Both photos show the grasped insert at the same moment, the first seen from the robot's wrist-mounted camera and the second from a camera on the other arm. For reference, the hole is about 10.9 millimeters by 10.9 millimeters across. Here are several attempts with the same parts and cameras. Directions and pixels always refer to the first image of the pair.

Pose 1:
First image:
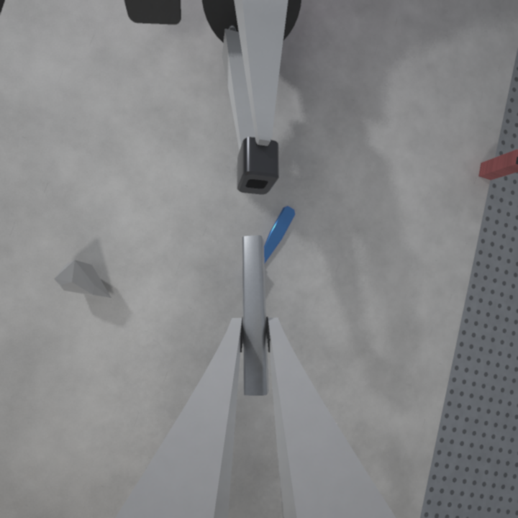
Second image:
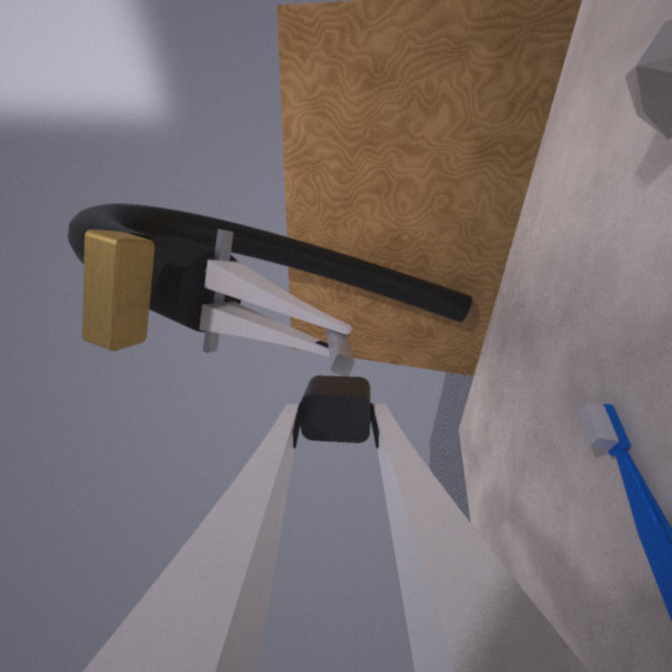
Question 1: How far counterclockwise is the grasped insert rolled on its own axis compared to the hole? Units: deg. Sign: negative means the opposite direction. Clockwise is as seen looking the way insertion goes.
22
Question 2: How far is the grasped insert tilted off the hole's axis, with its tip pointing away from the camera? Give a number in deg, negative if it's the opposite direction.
8
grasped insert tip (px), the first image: [253, 239]
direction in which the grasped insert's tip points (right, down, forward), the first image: [-0.03, -0.96, 0.28]
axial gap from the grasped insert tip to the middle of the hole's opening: 30.0 mm

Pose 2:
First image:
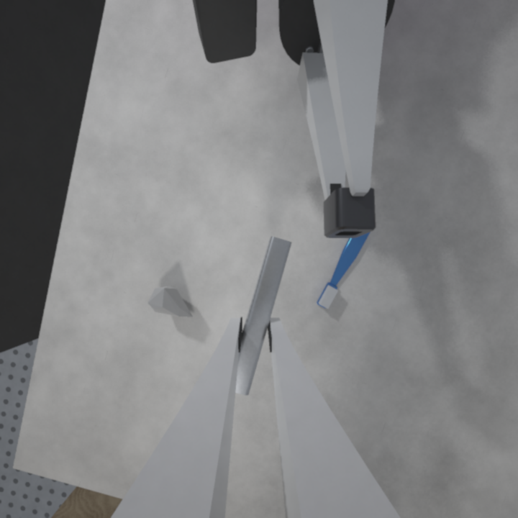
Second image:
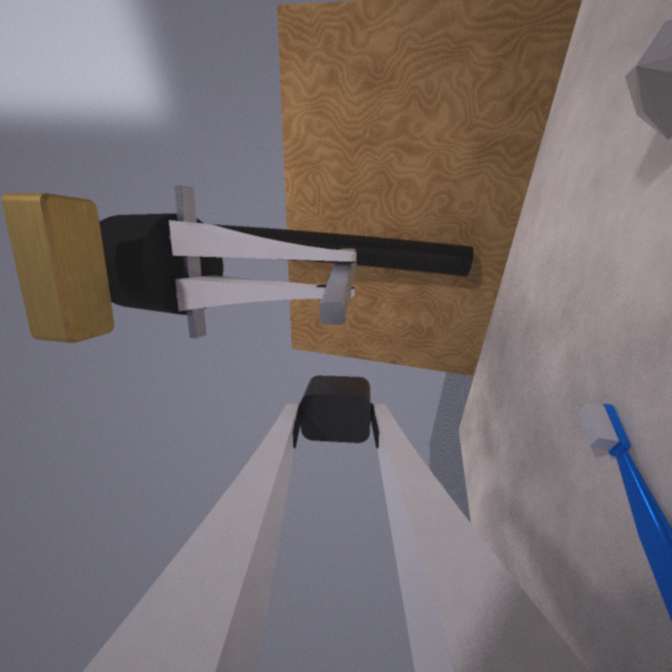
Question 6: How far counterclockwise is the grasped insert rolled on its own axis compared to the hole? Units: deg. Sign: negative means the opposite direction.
-2
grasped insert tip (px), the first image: [280, 240]
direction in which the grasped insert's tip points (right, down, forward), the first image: [0.28, -0.96, 0.07]
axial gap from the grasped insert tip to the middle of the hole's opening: 4.0 mm

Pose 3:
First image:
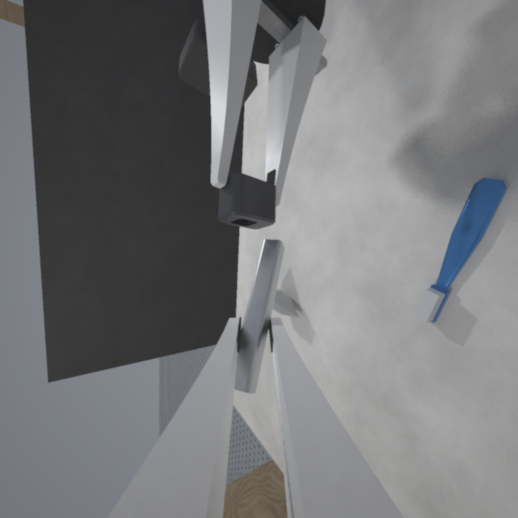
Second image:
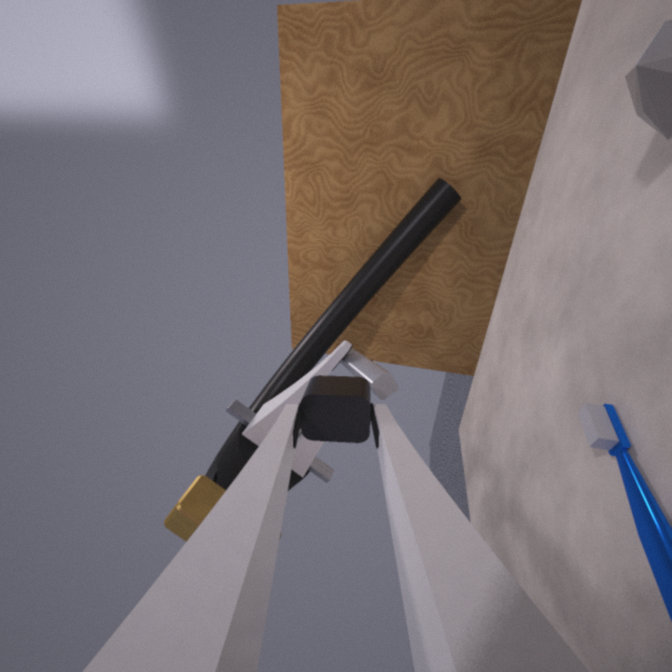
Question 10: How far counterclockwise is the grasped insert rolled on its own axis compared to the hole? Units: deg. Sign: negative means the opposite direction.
-32
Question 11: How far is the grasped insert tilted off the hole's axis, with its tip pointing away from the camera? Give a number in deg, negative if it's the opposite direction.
17
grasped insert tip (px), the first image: [274, 244]
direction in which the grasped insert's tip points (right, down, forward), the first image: [0.22, -0.89, 0.40]
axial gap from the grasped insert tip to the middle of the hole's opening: 7.8 mm

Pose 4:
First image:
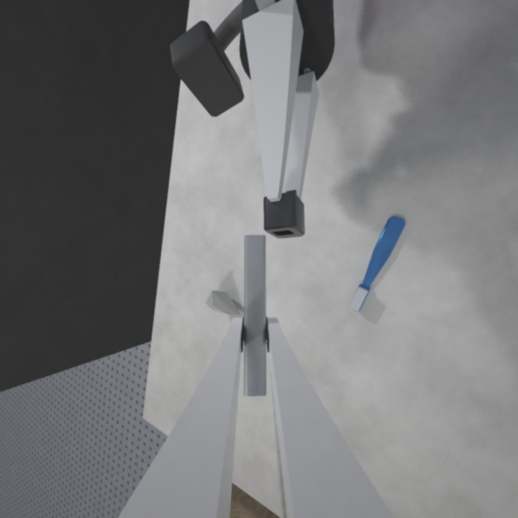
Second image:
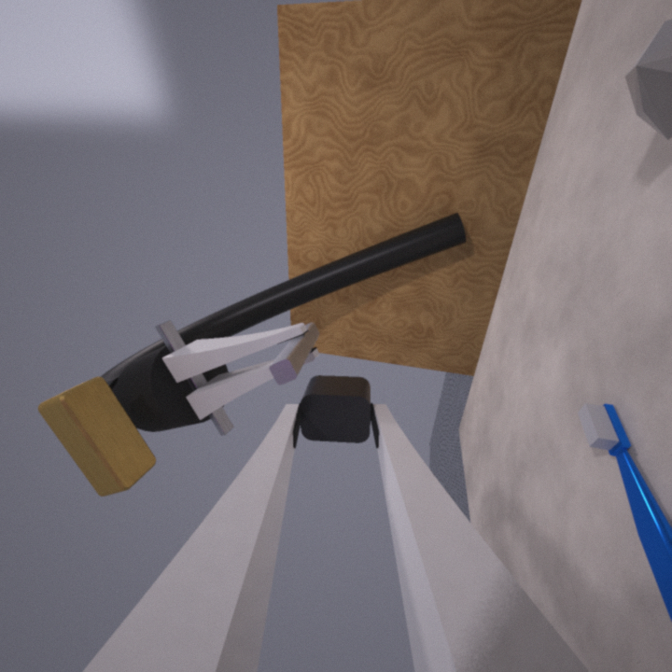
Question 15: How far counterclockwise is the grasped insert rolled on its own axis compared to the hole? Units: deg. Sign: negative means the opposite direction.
-25
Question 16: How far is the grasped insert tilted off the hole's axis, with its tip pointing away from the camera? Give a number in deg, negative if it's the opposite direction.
0
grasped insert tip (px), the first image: [255, 237]
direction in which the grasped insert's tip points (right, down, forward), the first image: [0.00, -0.99, 0.14]
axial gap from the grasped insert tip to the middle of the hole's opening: 6.9 mm

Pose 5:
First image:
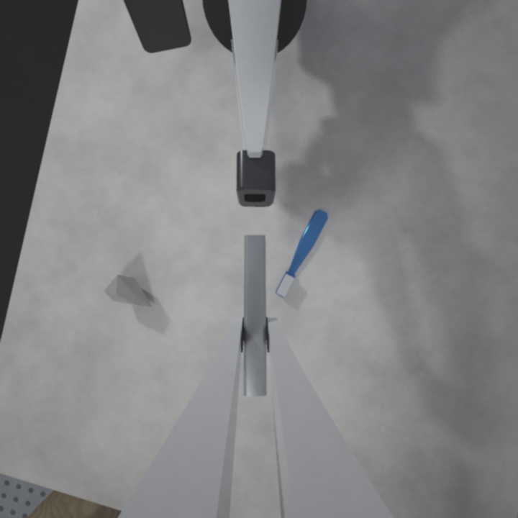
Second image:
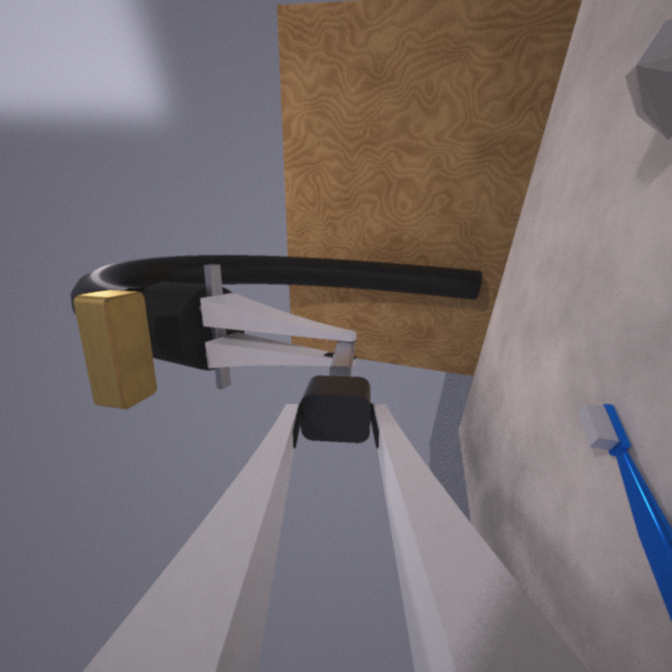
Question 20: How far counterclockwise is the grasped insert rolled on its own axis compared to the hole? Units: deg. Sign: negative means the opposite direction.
0
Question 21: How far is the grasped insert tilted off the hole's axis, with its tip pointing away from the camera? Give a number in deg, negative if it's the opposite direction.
0
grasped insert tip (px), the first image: [254, 237]
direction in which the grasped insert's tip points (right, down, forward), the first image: [0.00, -0.99, 0.14]
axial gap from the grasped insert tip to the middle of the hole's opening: 20.3 mm

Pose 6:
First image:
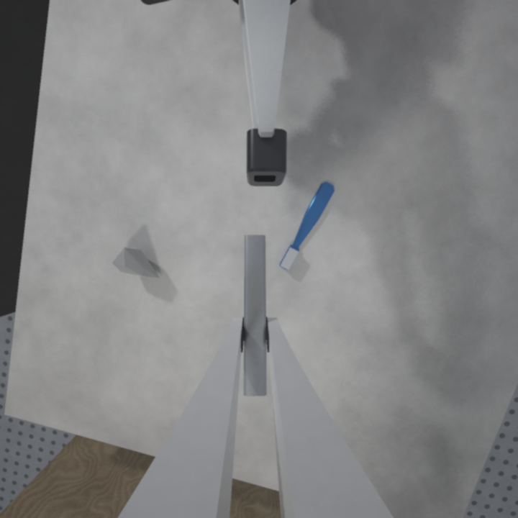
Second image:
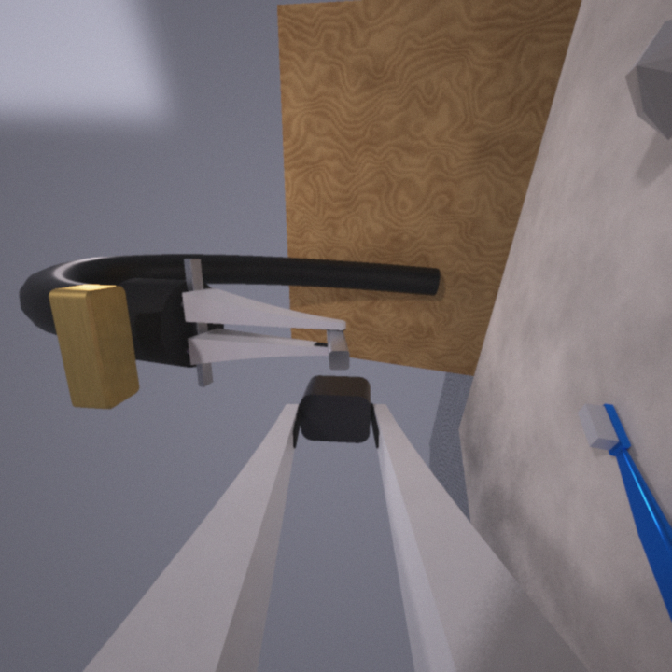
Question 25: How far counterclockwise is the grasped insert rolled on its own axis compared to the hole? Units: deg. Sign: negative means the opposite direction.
0
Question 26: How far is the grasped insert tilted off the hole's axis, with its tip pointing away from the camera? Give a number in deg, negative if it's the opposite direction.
8
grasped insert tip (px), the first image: [254, 237]
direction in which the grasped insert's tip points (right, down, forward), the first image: [0.00, -0.99, 0.14]
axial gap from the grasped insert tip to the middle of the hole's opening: 29.4 mm
